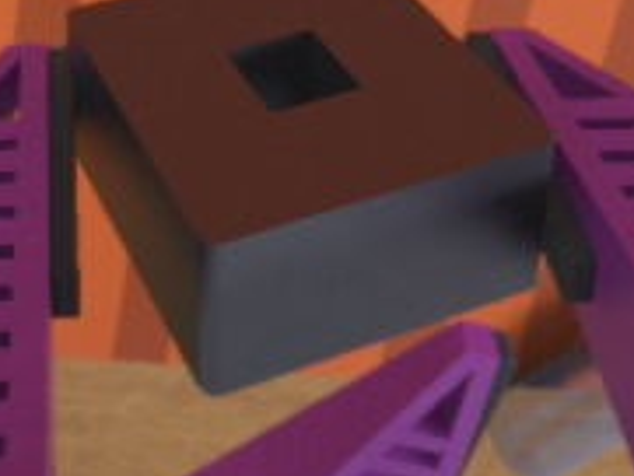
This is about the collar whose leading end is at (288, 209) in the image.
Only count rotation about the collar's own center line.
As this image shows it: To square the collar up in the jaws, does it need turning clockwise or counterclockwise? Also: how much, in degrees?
Clockwise, 19°
